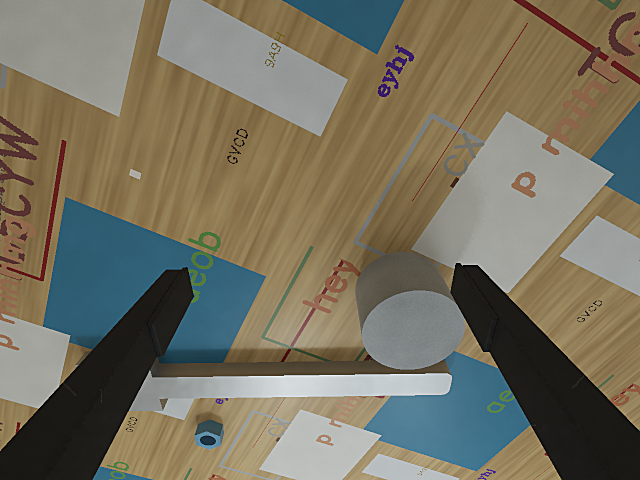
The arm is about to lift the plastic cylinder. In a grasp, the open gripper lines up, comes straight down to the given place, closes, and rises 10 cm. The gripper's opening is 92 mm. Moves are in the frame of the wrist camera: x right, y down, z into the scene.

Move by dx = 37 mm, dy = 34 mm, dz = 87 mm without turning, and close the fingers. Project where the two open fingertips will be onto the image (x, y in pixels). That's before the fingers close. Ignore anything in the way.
(305, 322) and (459, 320)

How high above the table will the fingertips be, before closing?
16 mm

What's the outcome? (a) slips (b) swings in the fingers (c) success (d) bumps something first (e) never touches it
c
